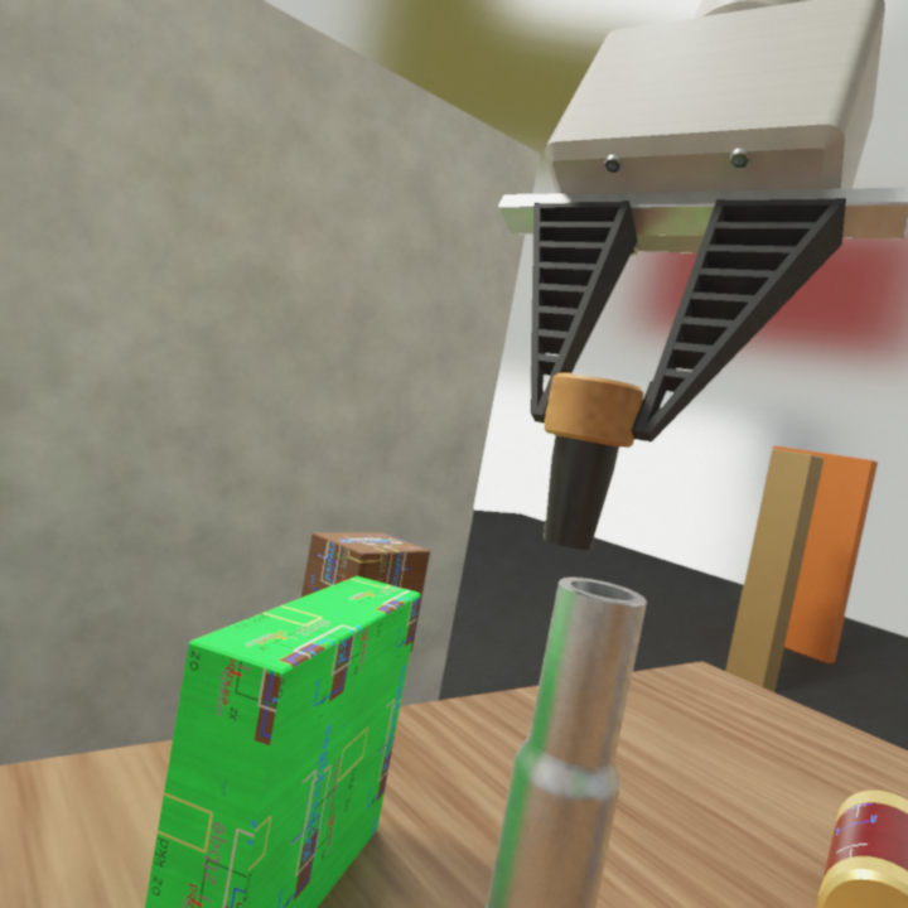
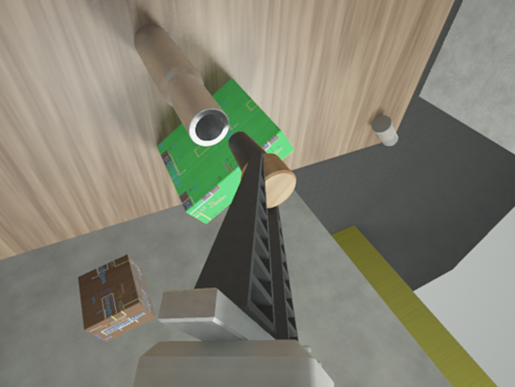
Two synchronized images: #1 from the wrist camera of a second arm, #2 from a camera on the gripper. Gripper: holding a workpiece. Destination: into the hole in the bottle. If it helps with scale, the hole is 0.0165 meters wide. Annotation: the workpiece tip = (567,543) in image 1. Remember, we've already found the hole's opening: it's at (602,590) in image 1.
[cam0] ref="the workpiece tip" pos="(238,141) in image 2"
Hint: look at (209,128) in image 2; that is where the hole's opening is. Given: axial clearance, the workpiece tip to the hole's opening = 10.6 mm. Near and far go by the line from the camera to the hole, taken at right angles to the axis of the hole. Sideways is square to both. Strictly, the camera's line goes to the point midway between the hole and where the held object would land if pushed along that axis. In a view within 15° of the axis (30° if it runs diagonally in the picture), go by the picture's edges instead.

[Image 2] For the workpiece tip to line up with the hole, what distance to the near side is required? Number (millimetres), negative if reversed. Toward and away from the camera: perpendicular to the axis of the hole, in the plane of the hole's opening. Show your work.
Image 2: tip at (238,141), hole at (209,128)
Image 1: tip at (567,543), hole at (602,590)
Let g be the gap along the axis, d the offset away from image 2's camera, and s the offset to the right in image 2
s ≈ 8.3 mm
In image 2 it looks 13.5 mm out along the axis: 0.61 g + 0.79 d - 0.03 s = 13.5
In image 1 it looks 9.1 mm out along the axis: 0.98 g + 0.03 d - 0.2 s = 9.1
Solving: g = 10.7 mm, d = 9.1 mm
So: 9.1

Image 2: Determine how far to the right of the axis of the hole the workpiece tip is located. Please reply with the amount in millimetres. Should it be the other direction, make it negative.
8.3

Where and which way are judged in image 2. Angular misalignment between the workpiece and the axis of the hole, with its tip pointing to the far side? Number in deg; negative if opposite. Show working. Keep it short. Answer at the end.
Tip at (238,141)
30 mm back along its center line: (264,176)
If it were straight, that would be at (264,176)
The difference has a component of 0.0 px to the near side
At about 1.37 px/mm, that's 0.0 / 1.37 = 0.0 mm
Its rear end leans asin(0.0 / 30) = 0° that way
So: 0
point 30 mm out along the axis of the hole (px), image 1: (625,474)
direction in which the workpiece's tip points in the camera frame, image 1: [-0.18, 0.98, 0.05]
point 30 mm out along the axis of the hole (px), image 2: (232,162)
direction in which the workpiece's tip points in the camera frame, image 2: [-0.45, -0.67, 0.60]
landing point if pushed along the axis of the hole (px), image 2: (230,130)
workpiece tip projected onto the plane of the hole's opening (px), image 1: (559,585)

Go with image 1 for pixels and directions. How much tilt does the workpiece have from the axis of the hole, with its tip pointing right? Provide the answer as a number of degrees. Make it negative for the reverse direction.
0
